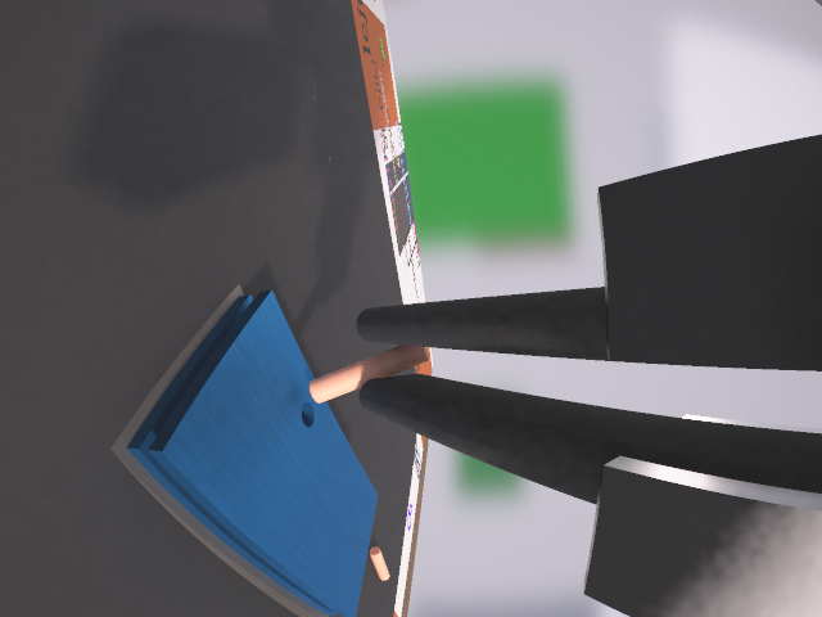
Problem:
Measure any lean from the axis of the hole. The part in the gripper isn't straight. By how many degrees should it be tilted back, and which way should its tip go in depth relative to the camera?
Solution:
10.1°, tip away from the camera

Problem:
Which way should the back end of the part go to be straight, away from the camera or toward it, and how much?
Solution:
Toward the camera, 10.1 degrees.

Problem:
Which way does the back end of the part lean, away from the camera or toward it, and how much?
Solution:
Away from the camera, 10.1 degrees.

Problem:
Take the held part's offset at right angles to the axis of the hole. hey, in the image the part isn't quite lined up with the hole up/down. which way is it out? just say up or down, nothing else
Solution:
up

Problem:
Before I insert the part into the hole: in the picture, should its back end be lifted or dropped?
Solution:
Dropped

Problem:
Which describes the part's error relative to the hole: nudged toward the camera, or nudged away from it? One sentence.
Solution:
It's nudged toward the camera.

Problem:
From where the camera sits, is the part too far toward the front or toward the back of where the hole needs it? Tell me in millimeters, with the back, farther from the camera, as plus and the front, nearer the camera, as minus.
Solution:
-2 mm

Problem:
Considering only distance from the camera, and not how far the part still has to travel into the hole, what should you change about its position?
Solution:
Move it farther from the camera
